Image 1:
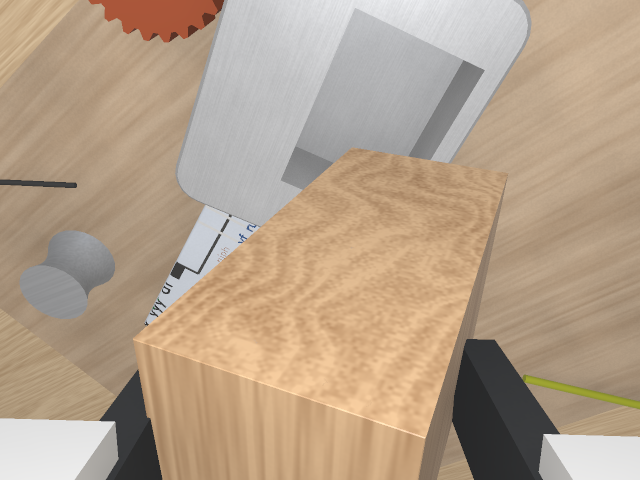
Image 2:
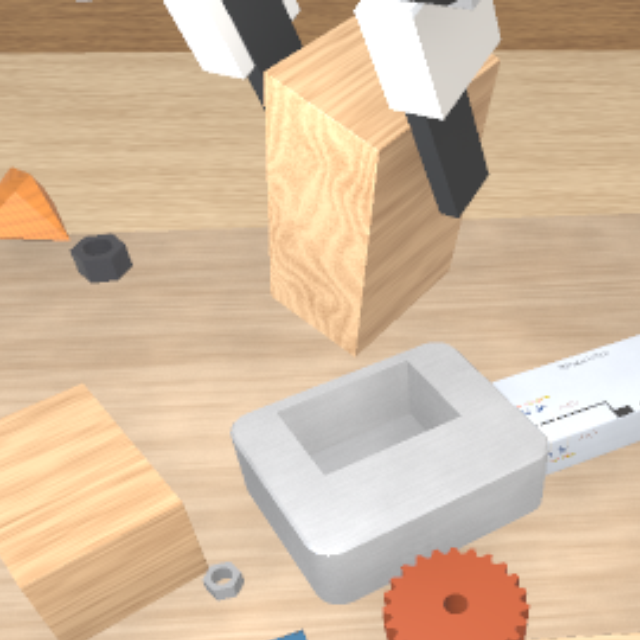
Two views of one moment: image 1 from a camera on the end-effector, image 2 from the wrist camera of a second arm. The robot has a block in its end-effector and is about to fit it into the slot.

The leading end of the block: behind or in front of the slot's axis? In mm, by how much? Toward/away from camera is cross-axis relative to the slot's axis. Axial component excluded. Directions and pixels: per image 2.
23.4 mm behind
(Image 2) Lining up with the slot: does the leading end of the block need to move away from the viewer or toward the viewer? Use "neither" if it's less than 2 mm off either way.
toward
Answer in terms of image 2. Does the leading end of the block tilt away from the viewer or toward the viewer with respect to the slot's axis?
away
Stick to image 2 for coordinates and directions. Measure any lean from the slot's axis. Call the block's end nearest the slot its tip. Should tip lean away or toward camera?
toward
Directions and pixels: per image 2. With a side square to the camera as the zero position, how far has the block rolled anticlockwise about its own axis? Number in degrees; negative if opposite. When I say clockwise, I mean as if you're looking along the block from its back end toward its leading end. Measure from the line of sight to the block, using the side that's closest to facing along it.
-33.6
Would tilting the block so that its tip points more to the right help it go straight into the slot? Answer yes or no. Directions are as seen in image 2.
yes
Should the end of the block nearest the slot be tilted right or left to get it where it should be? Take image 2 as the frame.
right
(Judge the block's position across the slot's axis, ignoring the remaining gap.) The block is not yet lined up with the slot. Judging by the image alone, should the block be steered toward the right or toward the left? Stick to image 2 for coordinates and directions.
Toward the left
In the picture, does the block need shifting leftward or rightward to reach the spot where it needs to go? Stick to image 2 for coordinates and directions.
It needs shifting leftward.
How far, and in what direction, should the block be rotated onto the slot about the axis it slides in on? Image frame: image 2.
22.5 degrees clockwise
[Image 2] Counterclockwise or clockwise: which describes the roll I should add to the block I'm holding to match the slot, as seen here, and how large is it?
Clockwise, 22.5°.
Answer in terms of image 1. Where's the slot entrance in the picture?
(374, 129)
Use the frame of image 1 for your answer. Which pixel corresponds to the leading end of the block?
(413, 260)
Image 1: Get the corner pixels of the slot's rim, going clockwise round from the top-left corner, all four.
(355, 7), (484, 70), (389, 227), (280, 180)
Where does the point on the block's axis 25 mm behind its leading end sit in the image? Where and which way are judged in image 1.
(387, 308)
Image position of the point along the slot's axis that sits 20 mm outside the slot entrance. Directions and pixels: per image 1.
(372, 155)
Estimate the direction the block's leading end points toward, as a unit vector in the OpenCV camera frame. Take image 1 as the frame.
[0.39, -0.44, 0.81]
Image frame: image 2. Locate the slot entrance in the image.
(368, 414)
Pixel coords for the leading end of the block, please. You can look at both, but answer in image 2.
(363, 283)
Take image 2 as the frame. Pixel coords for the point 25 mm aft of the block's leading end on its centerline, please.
(369, 232)
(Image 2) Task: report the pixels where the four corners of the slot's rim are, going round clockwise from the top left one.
(276, 412), (407, 360), (461, 416), (324, 475)
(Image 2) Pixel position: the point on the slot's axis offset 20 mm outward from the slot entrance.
(364, 375)
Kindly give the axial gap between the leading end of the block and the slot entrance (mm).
45.1
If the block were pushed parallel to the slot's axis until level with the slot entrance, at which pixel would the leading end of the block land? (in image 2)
(372, 377)
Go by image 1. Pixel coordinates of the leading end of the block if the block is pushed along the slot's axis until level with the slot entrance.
(409, 184)
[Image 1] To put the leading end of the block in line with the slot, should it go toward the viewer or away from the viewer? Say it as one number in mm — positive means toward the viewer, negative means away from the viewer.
+20.5
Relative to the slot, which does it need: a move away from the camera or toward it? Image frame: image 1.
toward
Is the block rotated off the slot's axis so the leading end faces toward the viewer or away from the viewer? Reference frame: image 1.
away
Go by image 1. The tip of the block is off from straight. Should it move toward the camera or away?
toward
